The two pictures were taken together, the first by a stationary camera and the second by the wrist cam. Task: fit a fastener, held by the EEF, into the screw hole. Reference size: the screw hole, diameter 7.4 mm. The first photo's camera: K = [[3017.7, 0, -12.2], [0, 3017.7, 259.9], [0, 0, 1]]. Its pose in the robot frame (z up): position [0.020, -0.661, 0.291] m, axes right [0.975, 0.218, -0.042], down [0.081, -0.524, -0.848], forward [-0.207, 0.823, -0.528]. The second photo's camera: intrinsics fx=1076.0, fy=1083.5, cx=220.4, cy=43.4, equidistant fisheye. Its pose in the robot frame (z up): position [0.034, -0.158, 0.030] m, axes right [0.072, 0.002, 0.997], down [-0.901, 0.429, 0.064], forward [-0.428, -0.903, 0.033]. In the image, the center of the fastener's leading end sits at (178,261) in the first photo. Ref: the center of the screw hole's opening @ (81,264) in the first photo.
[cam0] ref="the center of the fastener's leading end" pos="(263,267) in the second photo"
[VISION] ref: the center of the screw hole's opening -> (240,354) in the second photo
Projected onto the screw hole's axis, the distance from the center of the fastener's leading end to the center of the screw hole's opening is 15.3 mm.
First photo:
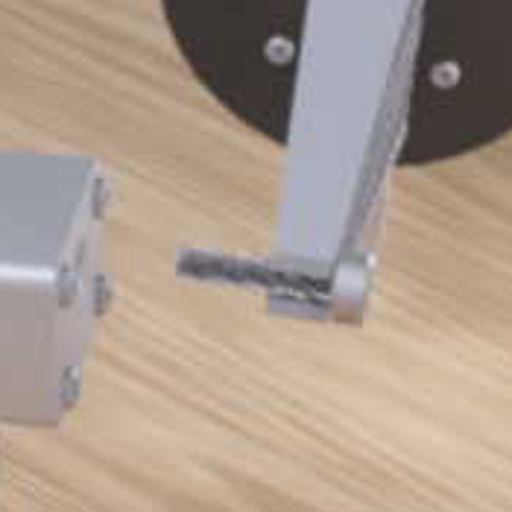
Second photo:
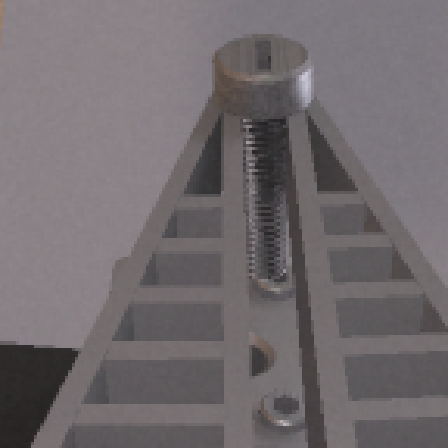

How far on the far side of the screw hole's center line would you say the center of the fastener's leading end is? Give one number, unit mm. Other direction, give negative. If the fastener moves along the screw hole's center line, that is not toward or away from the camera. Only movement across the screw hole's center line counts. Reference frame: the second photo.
-1
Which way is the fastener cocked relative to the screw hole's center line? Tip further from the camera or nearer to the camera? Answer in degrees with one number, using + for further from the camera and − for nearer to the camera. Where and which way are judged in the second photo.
1
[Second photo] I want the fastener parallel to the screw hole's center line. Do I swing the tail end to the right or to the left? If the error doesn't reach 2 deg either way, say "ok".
right
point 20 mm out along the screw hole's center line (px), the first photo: (207,275)
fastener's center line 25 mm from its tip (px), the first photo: (337,286)
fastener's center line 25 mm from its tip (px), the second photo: (263,92)
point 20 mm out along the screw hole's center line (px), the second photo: (253,233)
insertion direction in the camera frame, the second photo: [-0.07, 0.90, 0.43]
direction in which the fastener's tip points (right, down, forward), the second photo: [0.02, 0.90, 0.44]
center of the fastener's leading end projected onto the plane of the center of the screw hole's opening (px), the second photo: (252,357)
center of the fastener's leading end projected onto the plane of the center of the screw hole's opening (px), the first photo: (81,253)
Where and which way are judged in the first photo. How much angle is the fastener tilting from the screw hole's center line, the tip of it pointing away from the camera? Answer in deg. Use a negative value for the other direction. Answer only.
-3
